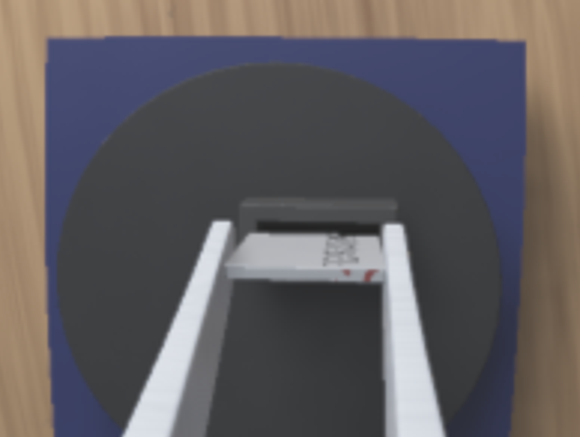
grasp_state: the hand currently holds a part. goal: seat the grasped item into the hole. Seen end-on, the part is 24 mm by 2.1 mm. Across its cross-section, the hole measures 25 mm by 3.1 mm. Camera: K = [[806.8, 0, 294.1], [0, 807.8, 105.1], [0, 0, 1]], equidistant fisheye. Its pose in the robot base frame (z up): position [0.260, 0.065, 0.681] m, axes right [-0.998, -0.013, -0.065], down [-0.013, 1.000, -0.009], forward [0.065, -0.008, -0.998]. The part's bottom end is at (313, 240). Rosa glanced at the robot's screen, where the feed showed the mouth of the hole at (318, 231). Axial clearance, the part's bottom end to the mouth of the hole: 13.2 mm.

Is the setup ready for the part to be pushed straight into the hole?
Yes. It's lined up and straight, so guide it straight in.
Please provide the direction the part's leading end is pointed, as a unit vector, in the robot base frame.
[0.00, 0.00, -1.00]
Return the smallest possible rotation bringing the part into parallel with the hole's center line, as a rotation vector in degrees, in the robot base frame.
[0, 0, 0]
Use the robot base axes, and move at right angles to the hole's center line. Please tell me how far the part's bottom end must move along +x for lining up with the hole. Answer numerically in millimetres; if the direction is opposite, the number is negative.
-0.5
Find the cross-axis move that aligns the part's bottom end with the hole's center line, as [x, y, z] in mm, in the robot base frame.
[-0.5, 0.2, 0.0]
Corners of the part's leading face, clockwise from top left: (249, 233), (377, 236), (377, 247), (249, 244)
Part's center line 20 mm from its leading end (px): (308, 259)
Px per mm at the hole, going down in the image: 4.9
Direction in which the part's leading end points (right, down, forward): [0.06, 0.01, 1.00]
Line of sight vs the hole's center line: 9°
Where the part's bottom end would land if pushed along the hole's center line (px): (316, 230)
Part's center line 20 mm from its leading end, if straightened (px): (308, 259)
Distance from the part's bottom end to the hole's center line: 0.5 mm
